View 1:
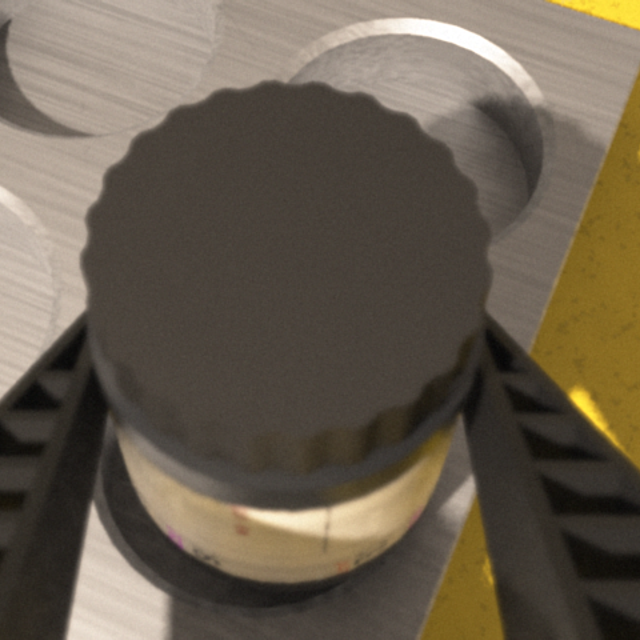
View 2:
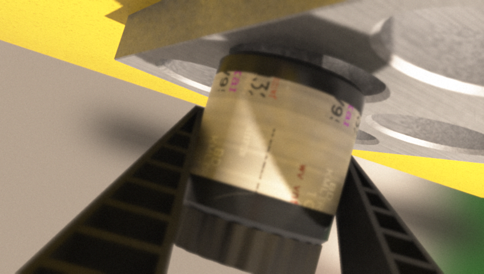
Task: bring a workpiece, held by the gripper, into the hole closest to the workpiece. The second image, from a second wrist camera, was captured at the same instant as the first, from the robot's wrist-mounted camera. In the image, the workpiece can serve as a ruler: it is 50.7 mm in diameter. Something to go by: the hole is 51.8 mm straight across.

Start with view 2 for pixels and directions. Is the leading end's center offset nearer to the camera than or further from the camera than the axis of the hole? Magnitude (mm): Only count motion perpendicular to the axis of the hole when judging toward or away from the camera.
Nearer, 0.4 mm
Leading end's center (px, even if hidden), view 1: [283, 440]
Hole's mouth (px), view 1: [255, 447]
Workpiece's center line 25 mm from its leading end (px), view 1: [284, 377]
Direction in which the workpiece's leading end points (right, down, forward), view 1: [0.03, 0.45, 0.89]
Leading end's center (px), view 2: [293, 77]
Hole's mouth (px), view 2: [307, 75]
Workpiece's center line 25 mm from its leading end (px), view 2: [272, 148]
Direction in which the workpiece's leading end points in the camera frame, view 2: [0.28, -0.95, 0.11]
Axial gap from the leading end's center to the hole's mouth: 2.1 mm
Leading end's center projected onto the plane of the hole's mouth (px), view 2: [294, 71]
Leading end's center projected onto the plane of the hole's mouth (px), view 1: [283, 444]
